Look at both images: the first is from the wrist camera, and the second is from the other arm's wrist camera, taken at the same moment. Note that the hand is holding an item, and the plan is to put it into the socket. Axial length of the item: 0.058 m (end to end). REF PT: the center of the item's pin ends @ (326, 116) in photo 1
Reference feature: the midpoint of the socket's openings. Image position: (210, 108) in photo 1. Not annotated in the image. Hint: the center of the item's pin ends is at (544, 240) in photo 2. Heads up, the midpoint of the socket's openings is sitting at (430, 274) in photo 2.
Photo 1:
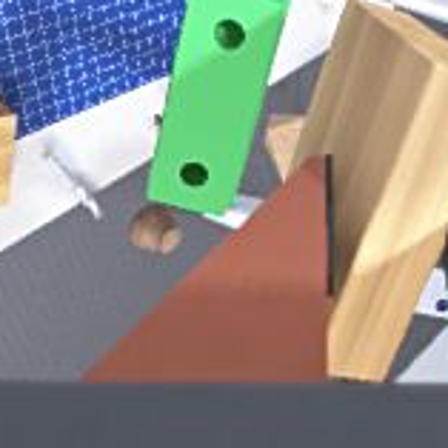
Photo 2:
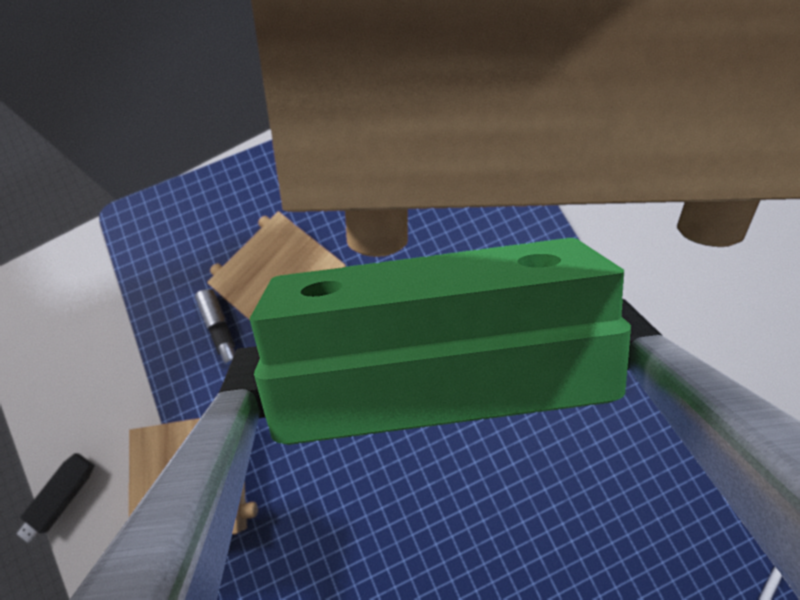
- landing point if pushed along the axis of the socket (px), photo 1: (326, 98)
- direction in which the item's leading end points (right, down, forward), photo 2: [0.01, 0.83, 0.55]
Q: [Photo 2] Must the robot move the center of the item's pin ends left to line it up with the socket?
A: yes
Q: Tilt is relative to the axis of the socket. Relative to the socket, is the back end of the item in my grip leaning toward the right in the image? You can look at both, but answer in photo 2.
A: Yes
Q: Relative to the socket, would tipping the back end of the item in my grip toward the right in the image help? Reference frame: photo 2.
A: No
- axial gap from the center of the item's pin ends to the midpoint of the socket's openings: 11.7 mm
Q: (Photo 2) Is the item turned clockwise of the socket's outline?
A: Yes.
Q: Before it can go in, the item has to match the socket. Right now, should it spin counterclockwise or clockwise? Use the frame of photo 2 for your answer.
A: counterclockwise
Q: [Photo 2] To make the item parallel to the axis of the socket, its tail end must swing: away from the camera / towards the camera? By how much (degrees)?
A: away, 9 degrees
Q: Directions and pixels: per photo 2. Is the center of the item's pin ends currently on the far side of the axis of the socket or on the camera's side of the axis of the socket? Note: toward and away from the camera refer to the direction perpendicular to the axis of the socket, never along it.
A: camera's side
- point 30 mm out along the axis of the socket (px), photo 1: (191, 161)
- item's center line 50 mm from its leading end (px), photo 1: (390, 218)
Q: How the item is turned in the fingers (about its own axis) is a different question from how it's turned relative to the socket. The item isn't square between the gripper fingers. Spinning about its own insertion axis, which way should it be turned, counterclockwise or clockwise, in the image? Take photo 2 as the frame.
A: counterclockwise
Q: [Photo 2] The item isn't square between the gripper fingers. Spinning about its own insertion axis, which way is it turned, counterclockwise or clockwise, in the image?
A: clockwise
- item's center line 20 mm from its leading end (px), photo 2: (578, 40)
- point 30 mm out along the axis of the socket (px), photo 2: (412, 84)
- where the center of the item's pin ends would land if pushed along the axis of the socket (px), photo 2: (543, 332)
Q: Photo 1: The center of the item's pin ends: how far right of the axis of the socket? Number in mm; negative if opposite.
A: +27.1
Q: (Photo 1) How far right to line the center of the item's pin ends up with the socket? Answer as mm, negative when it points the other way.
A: -27.1
